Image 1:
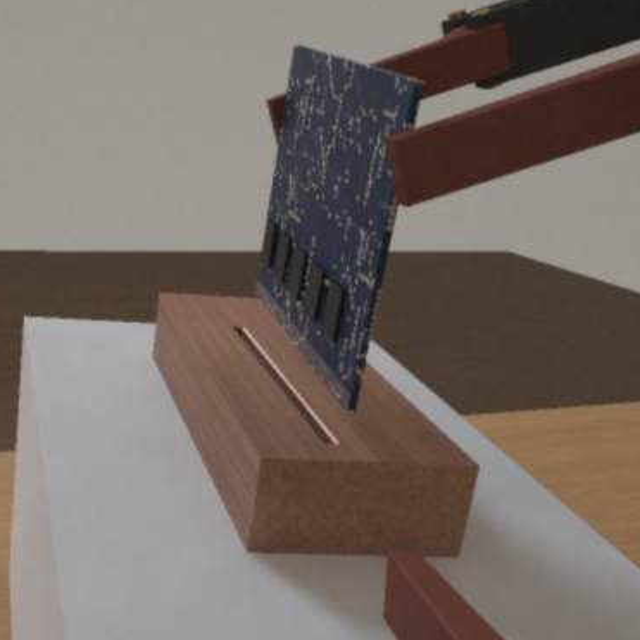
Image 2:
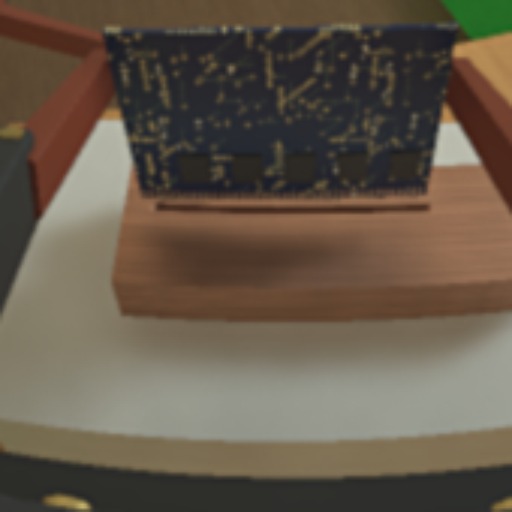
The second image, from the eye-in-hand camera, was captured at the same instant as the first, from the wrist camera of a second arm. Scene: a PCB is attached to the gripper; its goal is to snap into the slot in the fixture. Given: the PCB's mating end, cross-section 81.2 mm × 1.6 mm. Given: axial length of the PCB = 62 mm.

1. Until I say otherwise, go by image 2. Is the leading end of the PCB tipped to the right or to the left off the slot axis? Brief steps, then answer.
Leading end at (283, 198)
50 mm back along its center line: (280, 69)
If it were straight, that would be at (289, 68)
The difference has a component of 9.2 px to the left
At about 4.25 px/mm, that's 9.2 / 4.25 = 2.2 mm
Its upper end leans asin(2.2 / 50) = 3° that way, so its leading end points to the right
=> right

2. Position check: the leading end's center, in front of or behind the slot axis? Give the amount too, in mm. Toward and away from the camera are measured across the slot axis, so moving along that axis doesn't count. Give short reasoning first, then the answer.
Image 2: leading end at (283, 198), slot at (292, 209)
Image 1: leading end at (297, 344), slot at (277, 375)
Let g be the gap along the axis, d the offset away from image 2's camera, and s the offset to the right in image 2
s ≈ -2.8 mm
In image 2 it looks 3.0 mm out along the axis: 0.6 g + 0.8 d + 0.01 s = 3.0
In image 1 it looks 7.8 mm out along the axis: 0.95 g - 0.07 d + 0.29 s = 7.8
Solving: g = 8.9 mm, d = -2.9 mm
=> 2.9 mm in front

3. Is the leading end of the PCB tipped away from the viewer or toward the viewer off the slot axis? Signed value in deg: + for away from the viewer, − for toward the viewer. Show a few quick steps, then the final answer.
If it were straight, the PCB would be seen about 38° from end-on
It's seen about 37° from end-on
Its upper end leans 38 - 37 = 1° toward the viewer, so its leading end points away from the viewer
=> +1

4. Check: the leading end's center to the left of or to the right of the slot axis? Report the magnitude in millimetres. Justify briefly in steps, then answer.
Leading end at (283, 198), slot at (292, 209)
Gap along the axis ≈ 8.8 mm
Pushed straight in, it lands at (282, 216)
Its miss has a component of 9.6 px to the left
Scale that way ≈ 3.41 px/mm
Offset = 9.6 / 3.41 = 2.8 mm
=> 2.8 mm left
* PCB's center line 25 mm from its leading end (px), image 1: (316, 237)
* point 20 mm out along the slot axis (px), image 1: (289, 293)
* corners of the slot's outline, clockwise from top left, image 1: (234, 327), (243, 328), (335, 441), (323, 440)
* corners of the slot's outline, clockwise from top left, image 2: (157, 203), (425, 204), (426, 210), (157, 209)
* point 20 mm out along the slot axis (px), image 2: (295, 166)
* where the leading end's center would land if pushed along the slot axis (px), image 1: (291, 380)

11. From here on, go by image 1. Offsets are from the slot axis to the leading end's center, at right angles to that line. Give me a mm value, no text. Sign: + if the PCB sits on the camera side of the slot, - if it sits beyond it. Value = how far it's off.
2.0

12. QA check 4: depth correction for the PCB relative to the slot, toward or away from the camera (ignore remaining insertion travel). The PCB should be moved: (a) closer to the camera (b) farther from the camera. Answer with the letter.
b
